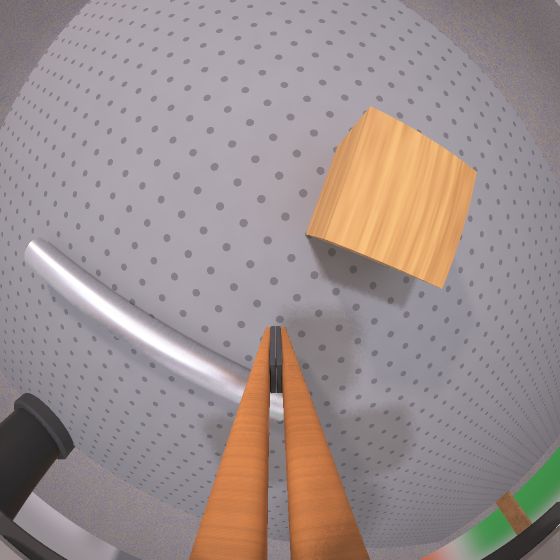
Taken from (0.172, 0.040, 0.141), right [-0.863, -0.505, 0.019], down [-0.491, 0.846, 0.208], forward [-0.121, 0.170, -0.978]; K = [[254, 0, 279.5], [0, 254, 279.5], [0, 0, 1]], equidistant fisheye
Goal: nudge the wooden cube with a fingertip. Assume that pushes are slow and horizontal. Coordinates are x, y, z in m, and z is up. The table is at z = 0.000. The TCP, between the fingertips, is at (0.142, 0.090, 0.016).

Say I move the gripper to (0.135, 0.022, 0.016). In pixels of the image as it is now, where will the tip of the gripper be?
(354, 235)

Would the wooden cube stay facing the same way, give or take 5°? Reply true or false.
true

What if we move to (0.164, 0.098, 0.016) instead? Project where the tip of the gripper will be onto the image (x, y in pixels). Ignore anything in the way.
(233, 331)

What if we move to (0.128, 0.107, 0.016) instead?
(282, 371)
